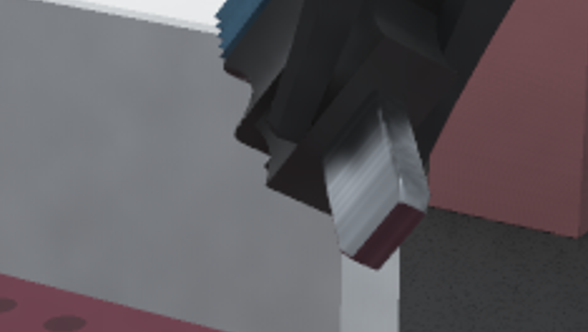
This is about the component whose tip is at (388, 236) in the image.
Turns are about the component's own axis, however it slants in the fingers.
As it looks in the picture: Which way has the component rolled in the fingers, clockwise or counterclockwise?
clockwise
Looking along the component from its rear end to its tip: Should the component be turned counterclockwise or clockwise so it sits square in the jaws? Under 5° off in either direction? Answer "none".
clockwise
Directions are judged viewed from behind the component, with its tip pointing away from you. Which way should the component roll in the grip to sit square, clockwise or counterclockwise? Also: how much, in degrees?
7° clockwise
